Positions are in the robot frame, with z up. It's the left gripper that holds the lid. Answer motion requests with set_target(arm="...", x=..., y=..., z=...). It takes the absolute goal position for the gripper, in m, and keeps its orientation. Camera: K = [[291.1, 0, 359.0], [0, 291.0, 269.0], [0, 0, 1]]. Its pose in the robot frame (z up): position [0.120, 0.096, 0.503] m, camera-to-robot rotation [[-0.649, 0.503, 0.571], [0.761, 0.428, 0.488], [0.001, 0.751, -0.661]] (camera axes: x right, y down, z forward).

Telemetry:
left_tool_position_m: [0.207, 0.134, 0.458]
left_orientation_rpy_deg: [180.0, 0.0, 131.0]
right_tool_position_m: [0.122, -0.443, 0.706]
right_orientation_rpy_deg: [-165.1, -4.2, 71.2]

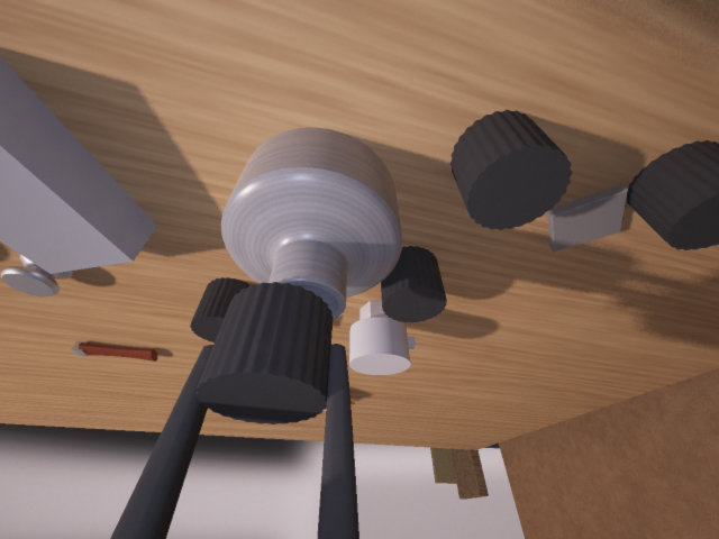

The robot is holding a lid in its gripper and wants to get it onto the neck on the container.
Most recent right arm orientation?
[-165.1, -4.2, 71.2]

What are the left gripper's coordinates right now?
[0.207, 0.134, 0.458]

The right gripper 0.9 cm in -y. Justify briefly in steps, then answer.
Now at [0.122, -0.443, 0.706]
Move by [0.000, -0.009, 0.000]
x: 0.122 + 0.000 = 0.122
y: -0.443 - 0.009 = -0.452
z: 0.706 + 0.000 = 0.706
Answer: set_target(arm="right", x=0.122, y=-0.452, z=0.706)
